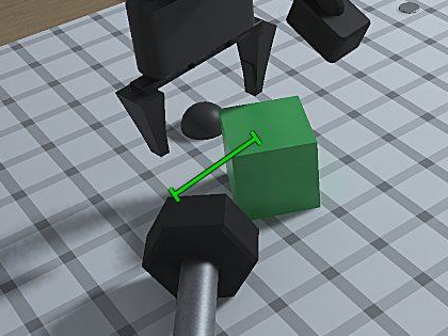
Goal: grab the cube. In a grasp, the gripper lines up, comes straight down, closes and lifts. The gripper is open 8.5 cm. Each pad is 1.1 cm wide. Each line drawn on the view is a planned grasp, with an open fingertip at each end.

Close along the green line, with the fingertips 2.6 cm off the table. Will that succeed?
No
